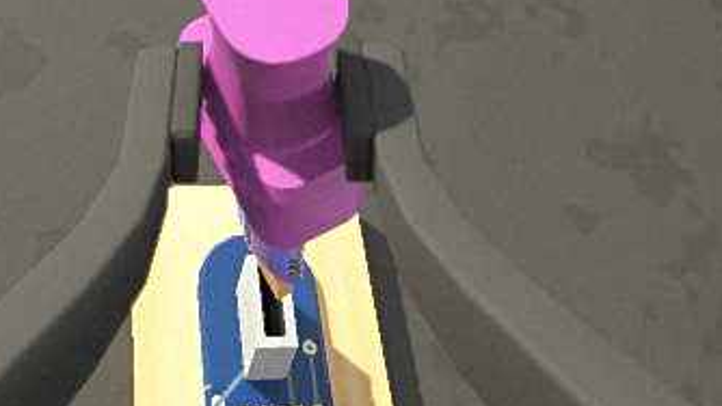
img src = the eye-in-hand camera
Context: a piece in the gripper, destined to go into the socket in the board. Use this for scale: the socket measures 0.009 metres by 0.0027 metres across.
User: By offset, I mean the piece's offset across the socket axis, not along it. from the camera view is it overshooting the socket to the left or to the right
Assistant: to the left
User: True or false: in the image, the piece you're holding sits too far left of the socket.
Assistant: True
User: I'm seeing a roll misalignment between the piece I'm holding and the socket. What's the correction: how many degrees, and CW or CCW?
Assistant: 21° CW
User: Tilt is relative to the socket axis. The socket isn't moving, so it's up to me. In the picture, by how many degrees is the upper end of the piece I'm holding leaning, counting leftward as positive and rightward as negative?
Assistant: 8°
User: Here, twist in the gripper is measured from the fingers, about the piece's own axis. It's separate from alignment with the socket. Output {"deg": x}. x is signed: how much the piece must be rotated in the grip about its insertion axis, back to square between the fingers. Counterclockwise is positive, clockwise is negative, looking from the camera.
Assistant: {"deg": -27}
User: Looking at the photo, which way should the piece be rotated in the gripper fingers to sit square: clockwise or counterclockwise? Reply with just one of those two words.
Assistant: clockwise
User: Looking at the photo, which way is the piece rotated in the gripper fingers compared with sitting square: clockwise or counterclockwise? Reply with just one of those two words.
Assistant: counterclockwise
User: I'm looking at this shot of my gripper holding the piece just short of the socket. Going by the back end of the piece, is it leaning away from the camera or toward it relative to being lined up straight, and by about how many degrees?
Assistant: Toward the camera, 3°
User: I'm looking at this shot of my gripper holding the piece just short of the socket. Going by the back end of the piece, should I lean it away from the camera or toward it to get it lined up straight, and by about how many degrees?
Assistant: Away from the camera, 3°
